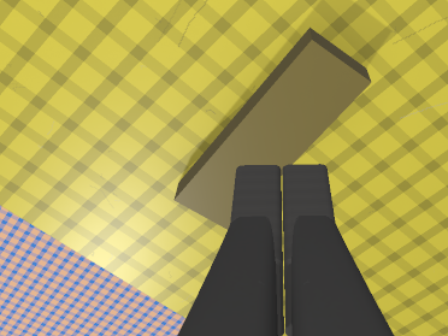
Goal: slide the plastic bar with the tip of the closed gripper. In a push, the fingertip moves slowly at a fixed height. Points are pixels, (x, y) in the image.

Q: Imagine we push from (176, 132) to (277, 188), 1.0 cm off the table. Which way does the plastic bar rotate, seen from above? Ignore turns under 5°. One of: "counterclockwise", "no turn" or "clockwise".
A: counterclockwise
